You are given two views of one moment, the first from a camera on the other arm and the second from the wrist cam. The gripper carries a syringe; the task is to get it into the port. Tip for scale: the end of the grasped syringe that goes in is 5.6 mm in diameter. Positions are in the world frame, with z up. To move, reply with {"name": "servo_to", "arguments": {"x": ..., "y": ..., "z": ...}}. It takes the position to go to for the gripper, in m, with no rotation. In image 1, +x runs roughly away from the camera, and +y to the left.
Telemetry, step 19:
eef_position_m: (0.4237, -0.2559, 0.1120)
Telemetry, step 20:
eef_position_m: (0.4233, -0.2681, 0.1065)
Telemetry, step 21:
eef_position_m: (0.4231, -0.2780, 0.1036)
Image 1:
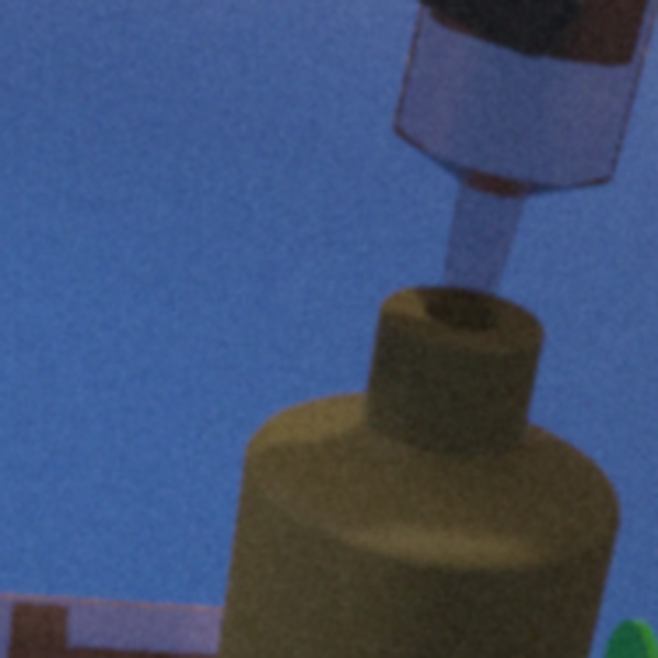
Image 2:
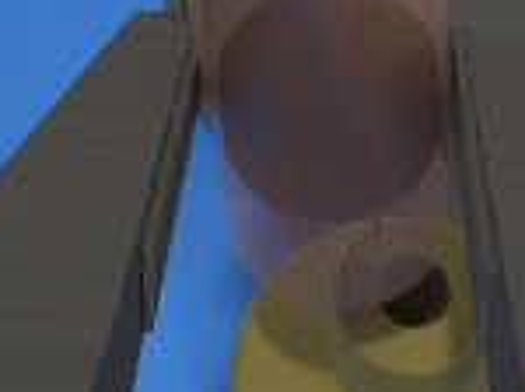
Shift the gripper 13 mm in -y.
{"name": "servo_to", "arguments": {"x": 0.4231, "y": -0.2910, "z": 0.1036}}
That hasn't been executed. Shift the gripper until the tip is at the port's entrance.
{"name": "servo_to", "arguments": {"x": 0.4181, "y": -0.2772, "z": 0.1030}}
